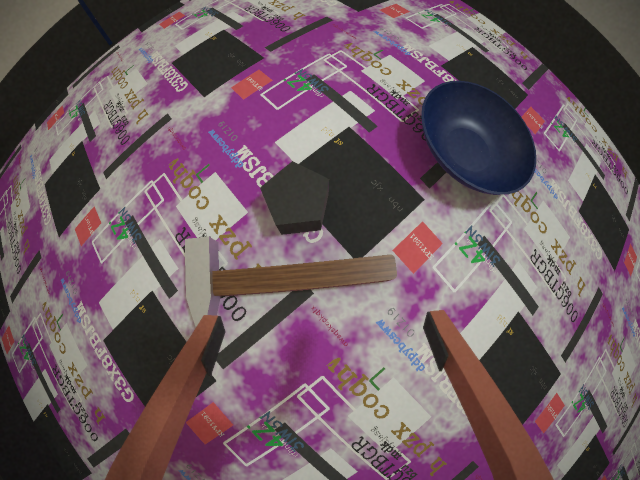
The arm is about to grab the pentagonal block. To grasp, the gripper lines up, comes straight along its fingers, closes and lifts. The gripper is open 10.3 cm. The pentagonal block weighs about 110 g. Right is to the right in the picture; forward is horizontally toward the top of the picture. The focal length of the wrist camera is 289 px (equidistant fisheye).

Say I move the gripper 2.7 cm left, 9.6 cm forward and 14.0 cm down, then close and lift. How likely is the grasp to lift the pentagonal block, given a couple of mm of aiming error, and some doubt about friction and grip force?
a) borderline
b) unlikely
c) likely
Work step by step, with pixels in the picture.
Open fingertips: (248, 220) and (347, 218)
Their height above the table: 1.8 cm
Way in: clear.
The fingers overlap it by 2.3 cm from their tips.
Width at the pads: 5.1 cm
Once gripped, the pads press on it about 20° from head-on.
Weight: about 110 g
Center of mass: (297, 200)
The pads can hold that.
Answer: c

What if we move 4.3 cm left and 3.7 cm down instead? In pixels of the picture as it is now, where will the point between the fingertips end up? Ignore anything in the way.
(255, 319)

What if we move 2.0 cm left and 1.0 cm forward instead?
(283, 304)

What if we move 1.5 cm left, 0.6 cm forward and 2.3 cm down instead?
(298, 311)

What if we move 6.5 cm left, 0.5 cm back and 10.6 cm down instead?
(249, 320)

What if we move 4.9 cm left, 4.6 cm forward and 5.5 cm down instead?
(255, 252)

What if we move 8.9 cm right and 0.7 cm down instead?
(479, 315)

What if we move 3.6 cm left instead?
(252, 323)

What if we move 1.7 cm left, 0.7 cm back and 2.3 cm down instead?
(293, 333)
